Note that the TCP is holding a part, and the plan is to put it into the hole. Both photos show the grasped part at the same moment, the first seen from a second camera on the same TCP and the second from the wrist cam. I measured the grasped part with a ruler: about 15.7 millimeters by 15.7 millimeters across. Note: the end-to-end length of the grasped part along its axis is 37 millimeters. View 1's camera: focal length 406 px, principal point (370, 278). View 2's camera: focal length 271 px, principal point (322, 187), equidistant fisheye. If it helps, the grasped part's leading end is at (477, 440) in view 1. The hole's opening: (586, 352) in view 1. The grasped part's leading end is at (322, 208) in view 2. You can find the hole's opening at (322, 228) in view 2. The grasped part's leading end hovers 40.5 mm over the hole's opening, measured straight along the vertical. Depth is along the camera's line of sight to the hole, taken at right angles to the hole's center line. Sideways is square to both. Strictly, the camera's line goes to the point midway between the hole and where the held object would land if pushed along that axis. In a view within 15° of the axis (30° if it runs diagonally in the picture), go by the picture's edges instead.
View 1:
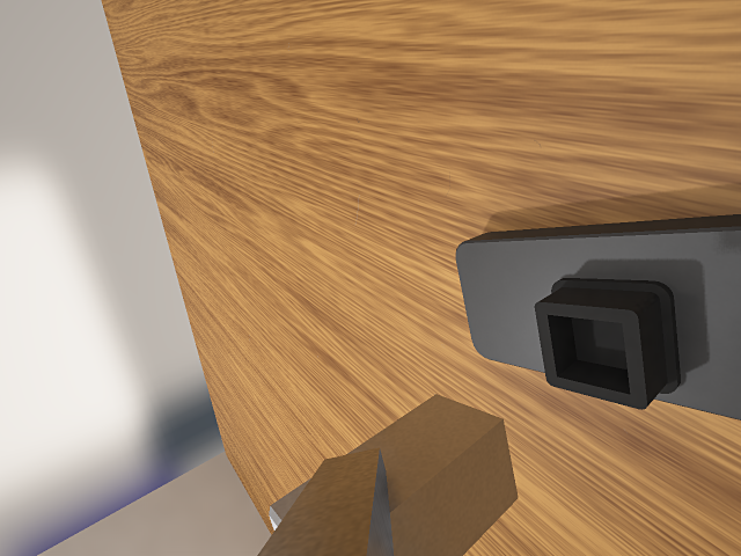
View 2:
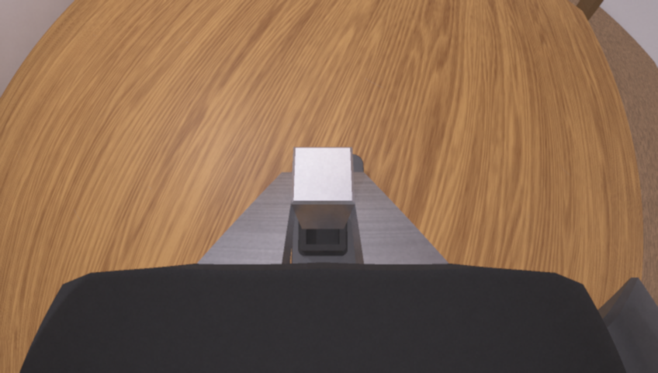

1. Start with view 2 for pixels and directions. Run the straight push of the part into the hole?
Yes. It's lined up and straight, so slide it straight in.
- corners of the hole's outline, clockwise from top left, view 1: (547, 314), (622, 323), (630, 394), (556, 376)
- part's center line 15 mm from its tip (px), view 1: (419, 488)
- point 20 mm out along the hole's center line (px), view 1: (540, 390)
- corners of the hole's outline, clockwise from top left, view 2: (306, 211), (339, 211), (339, 244), (306, 244)
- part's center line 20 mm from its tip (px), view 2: (322, 193)
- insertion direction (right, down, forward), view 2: [0.00, 0.31, 0.95]
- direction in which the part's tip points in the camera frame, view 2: [0.00, 0.31, 0.95]
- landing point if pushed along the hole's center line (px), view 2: (322, 227)
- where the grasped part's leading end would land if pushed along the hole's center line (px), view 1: (584, 351)
